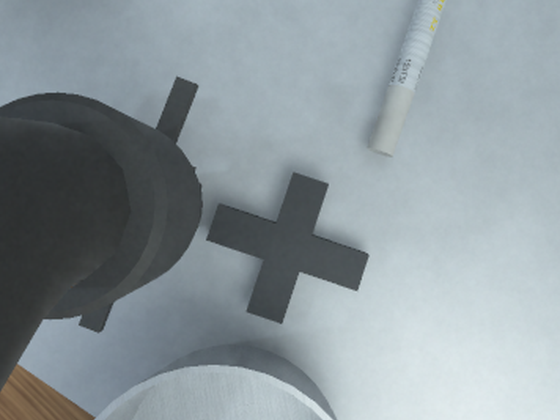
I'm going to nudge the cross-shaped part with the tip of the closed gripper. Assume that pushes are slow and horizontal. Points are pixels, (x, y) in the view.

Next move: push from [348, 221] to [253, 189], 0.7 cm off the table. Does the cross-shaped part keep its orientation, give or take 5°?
No
